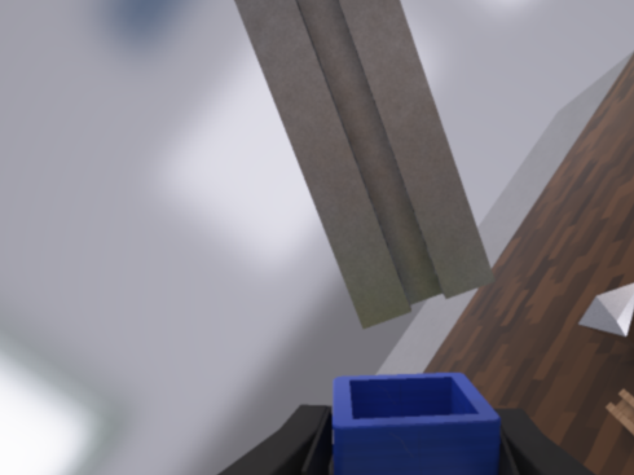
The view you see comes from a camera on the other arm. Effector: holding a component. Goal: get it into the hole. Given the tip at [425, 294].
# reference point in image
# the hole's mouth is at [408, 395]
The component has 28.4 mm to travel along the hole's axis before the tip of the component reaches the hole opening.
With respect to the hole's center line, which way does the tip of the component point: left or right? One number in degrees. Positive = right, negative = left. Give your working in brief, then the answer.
Tip at [425, 294]
50 mm back along its center line: [350, 89]
If it were straight, that would be at [427, 75]
The difference has a component of 76.9 px left
At about 4.42 px/mm, that's 76.9 / 4.42 = 17.4 mm
Its rear end leans asin(17.4 / 50) = 20° that way, so its tip points right
Answer: 20

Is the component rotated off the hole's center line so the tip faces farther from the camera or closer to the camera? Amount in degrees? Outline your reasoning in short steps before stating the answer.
If it were straight, the component would be seen about 82° from end-on
It's seen about 81° from end-on
Its rear end leans 82 - 81 = 1° closer to the camera, so its tip points farther from the camera
Answer: 1° farther

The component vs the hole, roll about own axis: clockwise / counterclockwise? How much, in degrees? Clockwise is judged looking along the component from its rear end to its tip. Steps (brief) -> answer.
Across its tip, its midline runs from [367, 316] to [484, 273]
Matched to the hole, that would run from [367, 317] to [482, 272]
So it's rolled about 7° clockwise
Answer: 7° clockwise

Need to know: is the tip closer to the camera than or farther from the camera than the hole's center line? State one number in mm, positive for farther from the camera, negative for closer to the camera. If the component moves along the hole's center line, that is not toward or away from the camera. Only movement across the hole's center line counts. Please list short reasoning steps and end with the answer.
Tip at [425, 294], hole at [408, 395]
Gap along the axis ≈ 28.4 mm
Pushed straight in, it lands at [424, 407]
Its miss has a component of 11.5 px closer to the camera
Scale that way ≈ 1.32 px/mm
Offset = 11.5 / 1.32 = 8.7 mm
Answer: -8.7

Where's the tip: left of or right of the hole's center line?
right

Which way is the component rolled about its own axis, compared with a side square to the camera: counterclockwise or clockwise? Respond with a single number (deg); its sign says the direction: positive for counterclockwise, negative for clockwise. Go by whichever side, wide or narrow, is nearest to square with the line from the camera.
0

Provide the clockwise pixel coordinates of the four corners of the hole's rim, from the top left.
[349, 380], [451, 376], [479, 413], [352, 419]

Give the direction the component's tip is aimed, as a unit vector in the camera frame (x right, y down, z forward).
[0.35, 0.92, 0.17]

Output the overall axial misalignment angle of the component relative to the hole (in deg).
20
